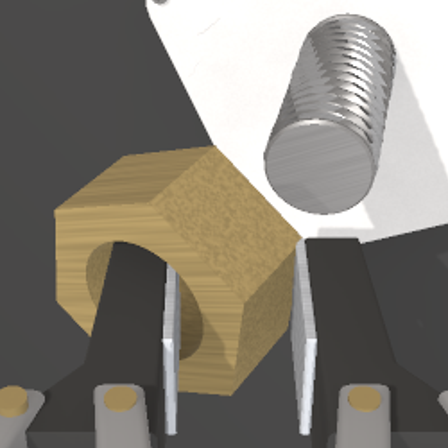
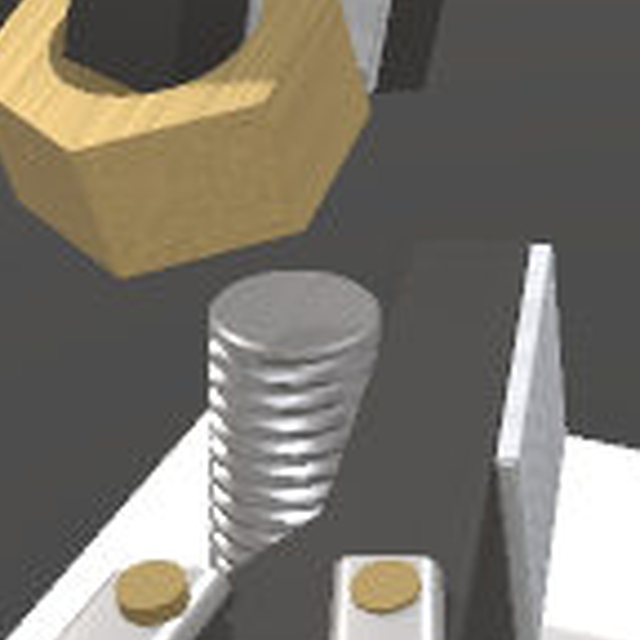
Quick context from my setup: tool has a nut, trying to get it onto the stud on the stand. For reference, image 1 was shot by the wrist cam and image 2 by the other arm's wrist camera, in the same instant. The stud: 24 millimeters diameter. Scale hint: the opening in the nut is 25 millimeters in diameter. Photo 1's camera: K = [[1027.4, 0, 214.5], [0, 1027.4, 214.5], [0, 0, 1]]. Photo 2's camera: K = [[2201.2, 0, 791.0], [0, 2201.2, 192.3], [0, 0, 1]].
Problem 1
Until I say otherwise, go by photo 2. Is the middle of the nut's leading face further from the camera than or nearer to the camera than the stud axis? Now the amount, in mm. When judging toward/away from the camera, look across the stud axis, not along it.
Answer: nearer, 11.5 mm
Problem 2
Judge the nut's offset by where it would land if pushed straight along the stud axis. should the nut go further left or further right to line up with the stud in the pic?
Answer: further right
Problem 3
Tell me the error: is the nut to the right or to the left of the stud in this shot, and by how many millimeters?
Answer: To the left, 12.5 millimeters
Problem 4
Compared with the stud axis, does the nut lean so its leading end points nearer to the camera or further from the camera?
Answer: further
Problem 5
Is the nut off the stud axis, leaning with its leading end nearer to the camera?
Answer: no
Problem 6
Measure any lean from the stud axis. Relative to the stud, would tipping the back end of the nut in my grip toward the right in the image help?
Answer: Yes
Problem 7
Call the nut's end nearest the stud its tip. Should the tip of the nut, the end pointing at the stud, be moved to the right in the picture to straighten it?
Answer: No
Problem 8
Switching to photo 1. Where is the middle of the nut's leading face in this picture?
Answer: (206, 241)
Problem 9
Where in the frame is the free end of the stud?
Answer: (318, 170)
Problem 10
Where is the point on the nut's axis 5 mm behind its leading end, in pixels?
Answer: (191, 255)
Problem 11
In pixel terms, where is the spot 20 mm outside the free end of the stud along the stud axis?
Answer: (303, 225)
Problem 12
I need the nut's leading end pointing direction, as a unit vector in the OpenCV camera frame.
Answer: [0.53, -0.50, 0.68]
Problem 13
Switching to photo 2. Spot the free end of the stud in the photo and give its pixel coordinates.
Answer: (295, 308)
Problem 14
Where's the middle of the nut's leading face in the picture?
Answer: (197, 157)
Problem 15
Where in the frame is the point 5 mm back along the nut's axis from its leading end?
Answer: (187, 127)
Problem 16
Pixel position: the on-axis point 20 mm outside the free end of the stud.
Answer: (297, 177)
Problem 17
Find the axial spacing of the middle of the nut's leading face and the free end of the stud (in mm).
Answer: 28.4 mm
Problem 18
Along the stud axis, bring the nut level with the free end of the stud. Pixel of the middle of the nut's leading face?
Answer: (200, 352)
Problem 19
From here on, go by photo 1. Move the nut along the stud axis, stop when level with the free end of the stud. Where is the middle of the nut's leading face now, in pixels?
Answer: (237, 162)
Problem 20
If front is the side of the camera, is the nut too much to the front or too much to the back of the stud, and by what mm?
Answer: Too much to the back, 4.4 mm.
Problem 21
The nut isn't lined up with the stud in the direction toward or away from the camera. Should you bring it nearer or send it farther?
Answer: Nearer
